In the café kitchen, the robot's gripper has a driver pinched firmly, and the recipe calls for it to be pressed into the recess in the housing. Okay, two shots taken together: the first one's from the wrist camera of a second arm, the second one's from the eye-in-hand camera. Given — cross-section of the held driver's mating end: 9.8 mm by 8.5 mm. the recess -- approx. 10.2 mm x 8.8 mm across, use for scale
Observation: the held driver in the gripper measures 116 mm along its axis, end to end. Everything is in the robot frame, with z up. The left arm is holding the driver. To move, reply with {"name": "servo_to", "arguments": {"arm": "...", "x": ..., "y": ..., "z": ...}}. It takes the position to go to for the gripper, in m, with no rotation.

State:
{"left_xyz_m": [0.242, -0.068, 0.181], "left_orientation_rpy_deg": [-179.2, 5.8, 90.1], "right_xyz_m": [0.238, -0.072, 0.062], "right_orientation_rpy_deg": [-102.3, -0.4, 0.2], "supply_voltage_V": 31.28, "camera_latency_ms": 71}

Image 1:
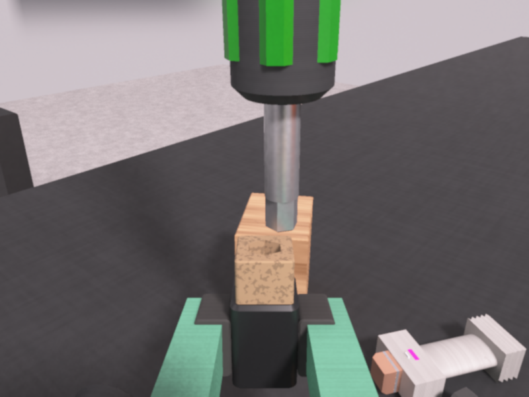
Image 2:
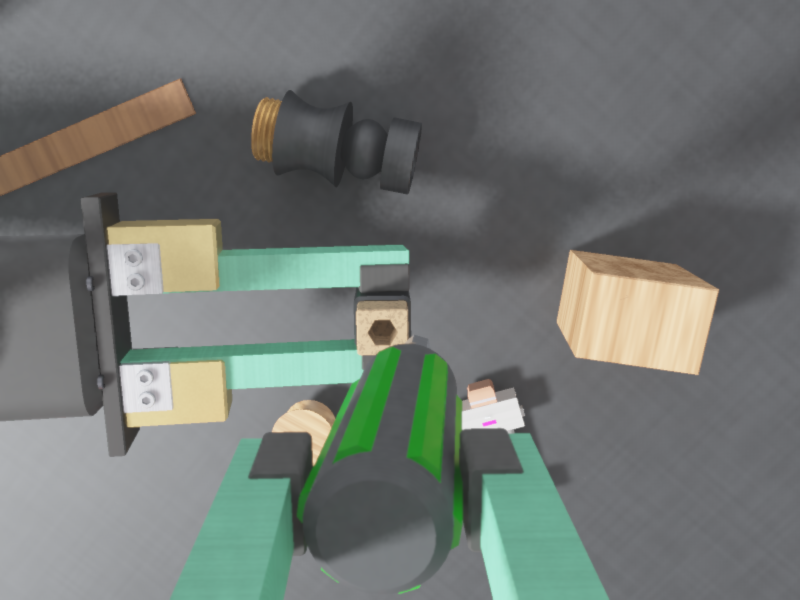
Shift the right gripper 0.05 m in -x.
{"name": "servo_to", "arguments": {"arm": "right", "x": 0.188, "y": -0.072, "z": 0.062}}
